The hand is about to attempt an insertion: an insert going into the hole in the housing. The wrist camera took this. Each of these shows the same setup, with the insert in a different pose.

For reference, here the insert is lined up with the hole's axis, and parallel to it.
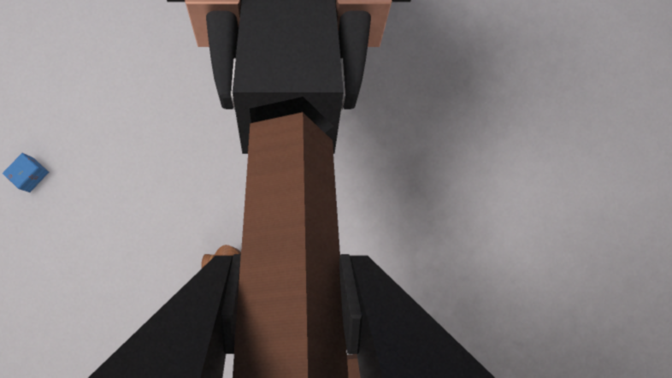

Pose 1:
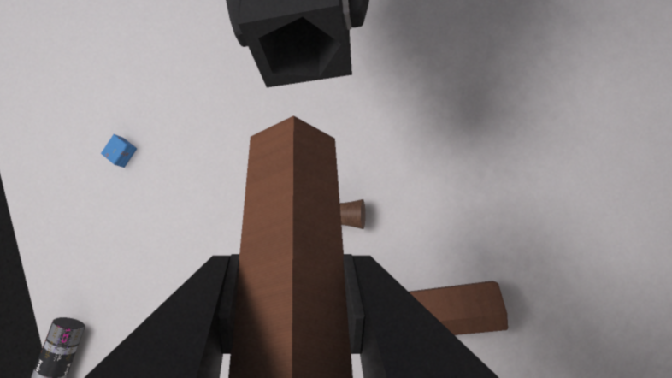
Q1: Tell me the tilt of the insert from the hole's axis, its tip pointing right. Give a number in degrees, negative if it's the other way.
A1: -1

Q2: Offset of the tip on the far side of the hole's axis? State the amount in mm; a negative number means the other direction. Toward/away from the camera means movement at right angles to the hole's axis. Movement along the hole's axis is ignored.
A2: 9
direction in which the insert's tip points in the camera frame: [0.01, -0.78, 0.62]

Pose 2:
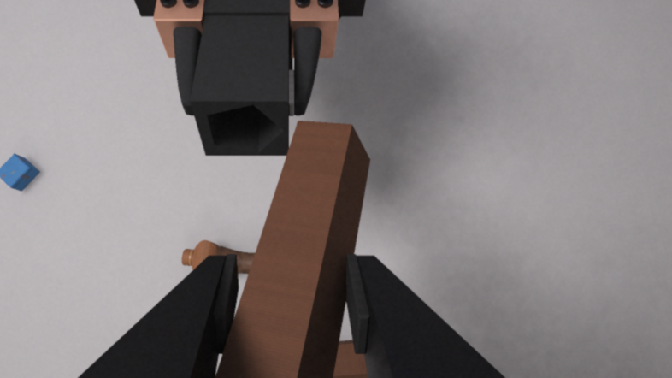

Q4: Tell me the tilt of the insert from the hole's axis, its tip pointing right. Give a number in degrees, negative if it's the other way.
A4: 14

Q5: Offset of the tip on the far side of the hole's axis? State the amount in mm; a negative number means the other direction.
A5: -12
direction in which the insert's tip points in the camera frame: [0.24, -0.78, 0.58]

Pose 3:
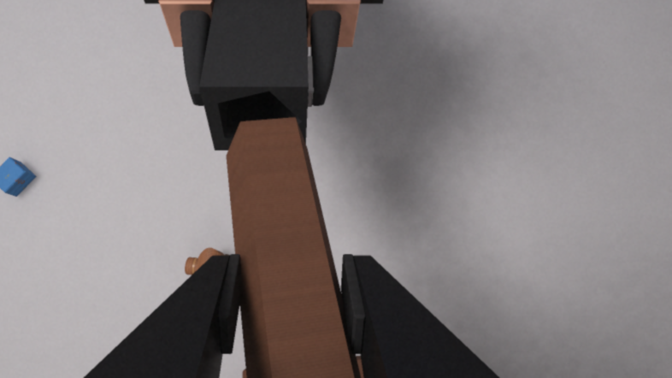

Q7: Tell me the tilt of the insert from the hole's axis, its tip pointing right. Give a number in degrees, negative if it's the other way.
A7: -9
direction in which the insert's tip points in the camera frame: [-0.16, -0.80, 0.57]

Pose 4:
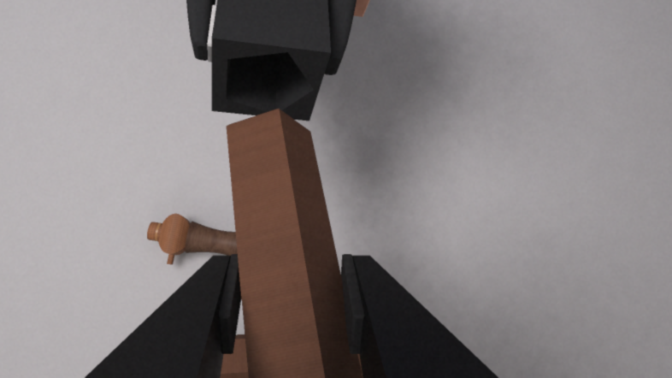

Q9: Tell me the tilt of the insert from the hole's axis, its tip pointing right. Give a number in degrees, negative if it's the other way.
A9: -9

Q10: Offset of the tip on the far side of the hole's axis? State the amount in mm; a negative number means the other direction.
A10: 10
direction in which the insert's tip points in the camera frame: [-0.15, -0.85, 0.50]

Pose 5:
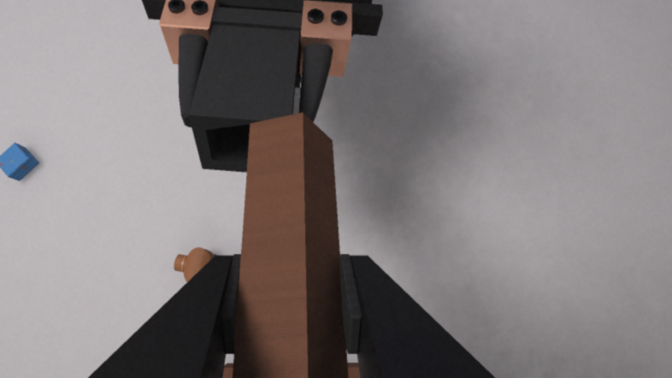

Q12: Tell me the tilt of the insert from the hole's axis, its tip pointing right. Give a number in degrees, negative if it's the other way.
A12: -4

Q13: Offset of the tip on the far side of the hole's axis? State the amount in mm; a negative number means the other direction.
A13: -13
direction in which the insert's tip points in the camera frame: [0.00, -0.83, 0.56]

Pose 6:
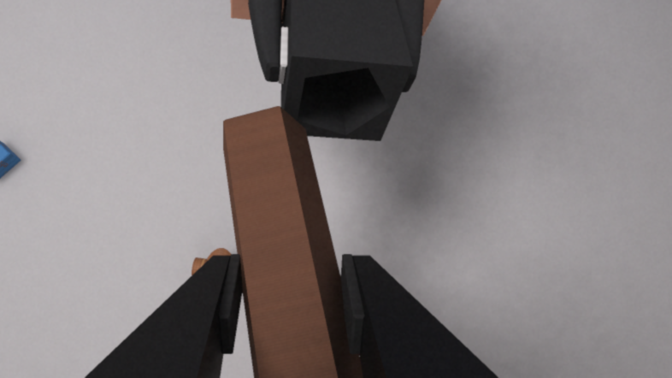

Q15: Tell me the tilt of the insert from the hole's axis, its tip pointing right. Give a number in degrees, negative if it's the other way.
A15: -10

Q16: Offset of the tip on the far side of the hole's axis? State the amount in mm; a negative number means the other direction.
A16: 7
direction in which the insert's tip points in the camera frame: [-0.19, -0.88, 0.44]

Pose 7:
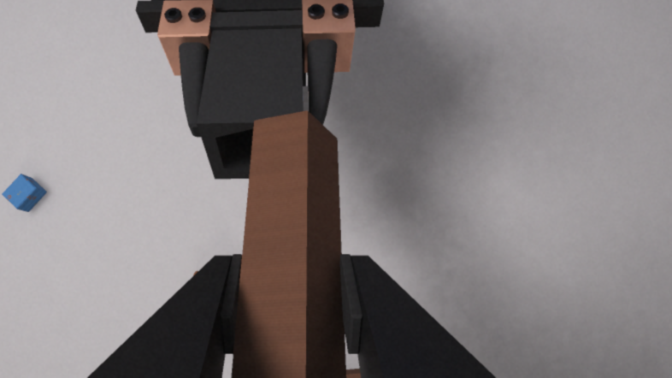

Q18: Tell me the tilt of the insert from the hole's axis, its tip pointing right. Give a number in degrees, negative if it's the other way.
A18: 1

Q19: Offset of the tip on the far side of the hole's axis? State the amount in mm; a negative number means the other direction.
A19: -10
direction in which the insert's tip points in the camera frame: [0.03, -0.85, 0.53]
